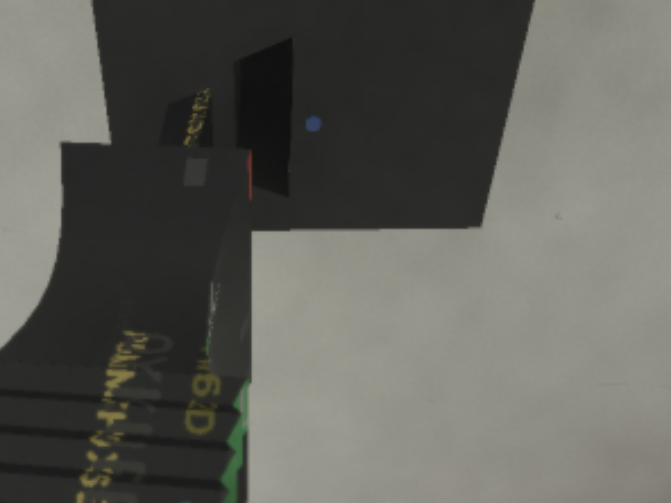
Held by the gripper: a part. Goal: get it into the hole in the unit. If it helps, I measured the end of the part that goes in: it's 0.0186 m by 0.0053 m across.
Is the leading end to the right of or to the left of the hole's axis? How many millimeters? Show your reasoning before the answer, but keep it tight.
Leading end at (194, 155), hole at (263, 123)
Gap along the axis ≈ 4.8 mm
Pushed straight in, it lands at (196, 132)
Its miss has a component of 66.2 px left
Scale that way ≈ 7.7 px/mm
Offset = 66.2 / 7.7 = 8.6 mm
Final answer: 8.6 mm left

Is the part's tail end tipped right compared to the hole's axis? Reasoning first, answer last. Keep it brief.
Leading end at (194, 155)
50 mm back along its center line: (125, 459)
If it were straight, that would be at (168, 459)
The difference has a component of 43.2 px left
At about 9.56 px/mm, that's 43.2 / 9.56 = 4.5 mm
Its tail end leans asin(4.5 / 50) = 5° that way, so its leading end points right
Final answer: no

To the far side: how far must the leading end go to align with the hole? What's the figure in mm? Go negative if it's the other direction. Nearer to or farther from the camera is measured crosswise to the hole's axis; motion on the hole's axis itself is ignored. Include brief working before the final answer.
Leading end at (194, 155), hole at (263, 123)
Gap along the axis ≈ 4.8 mm
Pushed straight in, it lands at (196, 132)
Its miss has a component of 12.9 px to the far side
Scale that way ≈ 7.41 px/mm
Offset = 12.9 / 7.41 = 1.7 mm
Final answer: -1.7
